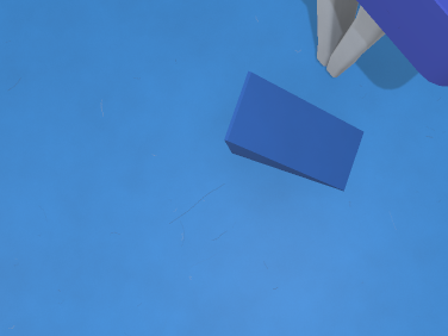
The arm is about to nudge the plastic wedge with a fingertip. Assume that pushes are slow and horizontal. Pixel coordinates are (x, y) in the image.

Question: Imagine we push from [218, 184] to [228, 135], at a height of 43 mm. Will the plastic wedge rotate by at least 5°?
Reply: Yes
